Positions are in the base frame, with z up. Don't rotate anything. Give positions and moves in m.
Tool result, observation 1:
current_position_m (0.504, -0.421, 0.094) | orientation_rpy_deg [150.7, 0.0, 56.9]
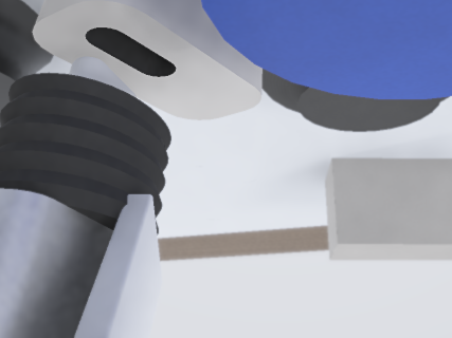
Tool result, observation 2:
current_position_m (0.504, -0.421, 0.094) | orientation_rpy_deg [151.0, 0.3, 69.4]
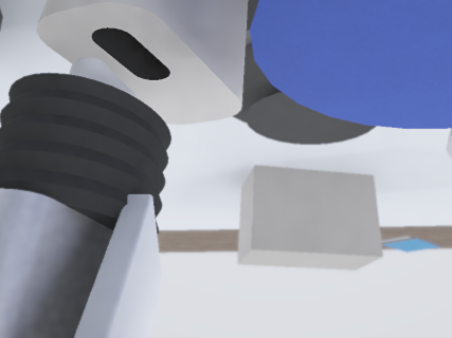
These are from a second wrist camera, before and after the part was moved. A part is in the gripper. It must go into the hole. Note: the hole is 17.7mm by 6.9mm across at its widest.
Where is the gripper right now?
(0.504, -0.421, 0.094)
